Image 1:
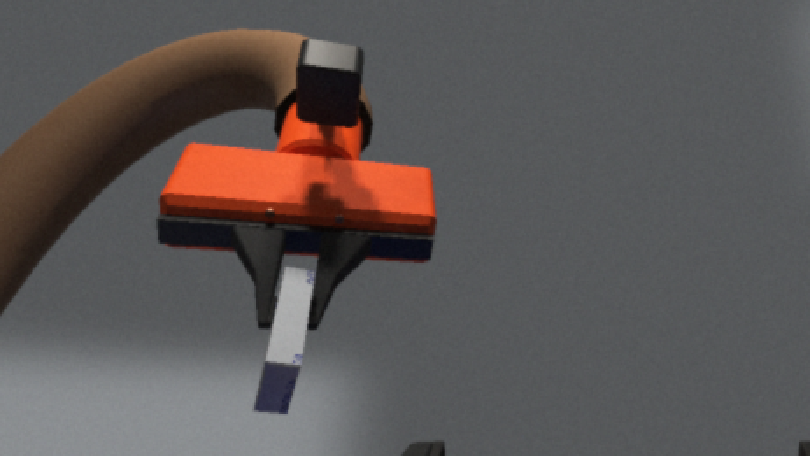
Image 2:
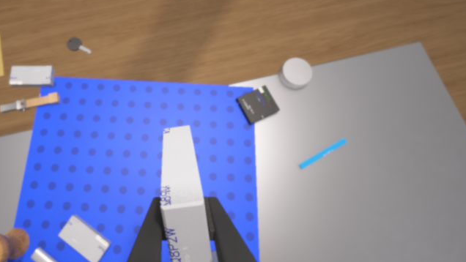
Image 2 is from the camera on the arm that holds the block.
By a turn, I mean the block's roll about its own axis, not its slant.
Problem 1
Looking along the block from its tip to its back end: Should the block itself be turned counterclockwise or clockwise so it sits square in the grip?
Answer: Counterclockwise
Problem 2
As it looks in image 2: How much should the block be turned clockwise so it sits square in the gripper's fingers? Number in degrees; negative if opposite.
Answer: 9
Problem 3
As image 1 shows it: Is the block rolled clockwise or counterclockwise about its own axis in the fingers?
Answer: Clockwise
